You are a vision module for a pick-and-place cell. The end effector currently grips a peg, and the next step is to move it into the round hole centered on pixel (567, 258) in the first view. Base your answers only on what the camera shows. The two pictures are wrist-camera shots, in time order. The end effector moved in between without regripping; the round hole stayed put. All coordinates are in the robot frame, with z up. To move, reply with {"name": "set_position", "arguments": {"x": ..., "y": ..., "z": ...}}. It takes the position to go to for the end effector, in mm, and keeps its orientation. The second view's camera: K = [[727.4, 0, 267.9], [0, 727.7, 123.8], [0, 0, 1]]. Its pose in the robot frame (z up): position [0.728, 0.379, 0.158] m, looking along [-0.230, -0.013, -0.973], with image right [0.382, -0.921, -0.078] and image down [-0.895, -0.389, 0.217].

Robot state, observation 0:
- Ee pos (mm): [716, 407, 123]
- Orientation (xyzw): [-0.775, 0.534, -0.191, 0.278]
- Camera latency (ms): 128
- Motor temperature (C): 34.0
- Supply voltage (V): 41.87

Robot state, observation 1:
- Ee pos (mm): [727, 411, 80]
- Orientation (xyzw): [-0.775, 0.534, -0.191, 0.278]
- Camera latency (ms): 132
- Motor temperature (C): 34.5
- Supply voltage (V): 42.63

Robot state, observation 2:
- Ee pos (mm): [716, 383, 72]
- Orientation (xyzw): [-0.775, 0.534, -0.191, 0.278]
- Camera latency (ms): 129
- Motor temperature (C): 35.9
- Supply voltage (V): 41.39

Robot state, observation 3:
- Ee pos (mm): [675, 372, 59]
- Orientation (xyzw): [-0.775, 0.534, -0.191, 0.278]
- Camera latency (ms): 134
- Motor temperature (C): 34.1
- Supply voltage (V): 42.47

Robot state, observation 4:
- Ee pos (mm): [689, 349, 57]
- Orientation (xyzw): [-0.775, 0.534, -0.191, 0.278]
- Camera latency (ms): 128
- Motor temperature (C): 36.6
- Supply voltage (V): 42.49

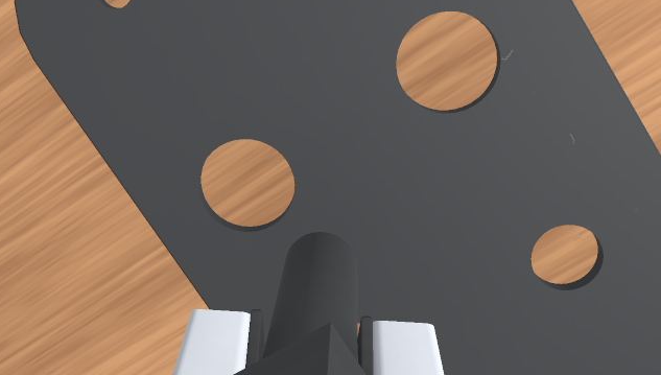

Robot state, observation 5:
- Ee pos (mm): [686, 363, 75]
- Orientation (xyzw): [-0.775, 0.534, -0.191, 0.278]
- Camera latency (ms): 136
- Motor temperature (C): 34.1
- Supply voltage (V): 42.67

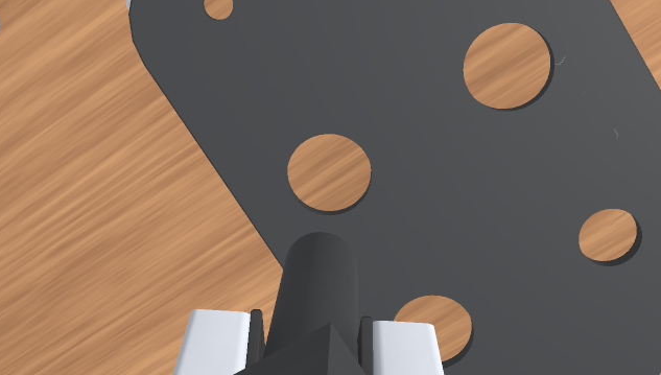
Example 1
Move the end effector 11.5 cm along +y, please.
{"name": "set_position", "arguments": {"x": 686, "y": 478, "z": 75}}
